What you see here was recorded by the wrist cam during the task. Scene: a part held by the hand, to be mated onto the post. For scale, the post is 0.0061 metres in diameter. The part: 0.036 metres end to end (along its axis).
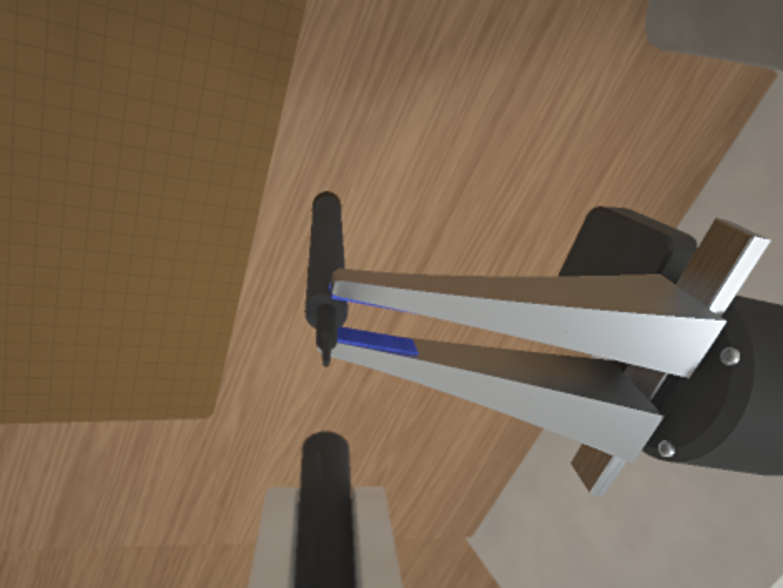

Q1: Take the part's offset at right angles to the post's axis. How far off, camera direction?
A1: 2 mm too far from the camera.

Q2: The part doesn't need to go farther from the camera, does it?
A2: No, it doesn't.

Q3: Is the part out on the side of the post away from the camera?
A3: Yes
